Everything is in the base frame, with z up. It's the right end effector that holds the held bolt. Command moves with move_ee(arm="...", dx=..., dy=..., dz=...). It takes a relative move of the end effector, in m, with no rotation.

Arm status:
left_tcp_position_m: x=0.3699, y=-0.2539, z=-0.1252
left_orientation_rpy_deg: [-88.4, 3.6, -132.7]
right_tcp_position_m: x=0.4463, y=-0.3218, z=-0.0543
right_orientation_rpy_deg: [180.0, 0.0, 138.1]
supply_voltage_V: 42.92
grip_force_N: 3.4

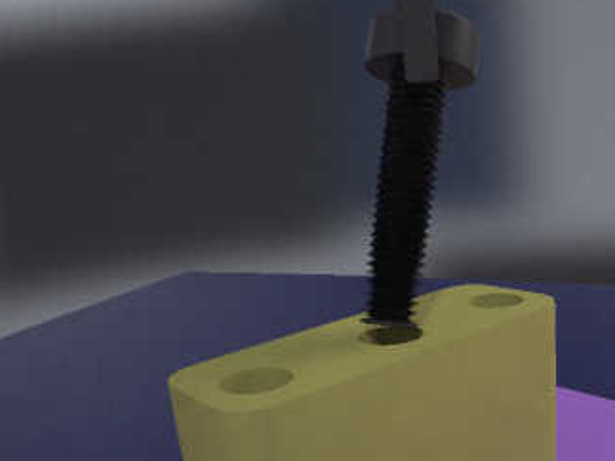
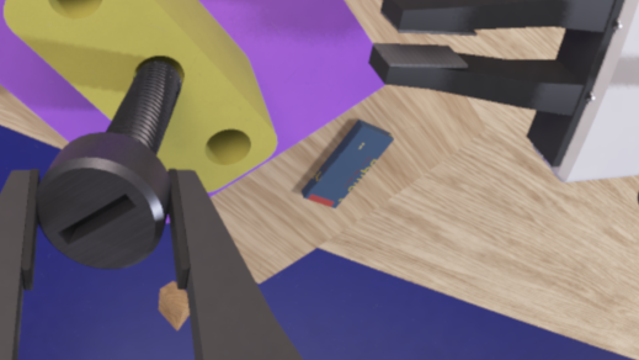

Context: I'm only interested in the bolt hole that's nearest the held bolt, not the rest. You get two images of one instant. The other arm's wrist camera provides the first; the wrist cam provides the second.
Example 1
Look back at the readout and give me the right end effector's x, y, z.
x=0.4463, y=-0.3218, z=-0.0543

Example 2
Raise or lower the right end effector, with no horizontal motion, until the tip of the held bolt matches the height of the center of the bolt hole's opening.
move_ee(arm="right", dx=0.0000, dy=0.0000, dz=-0.0025)
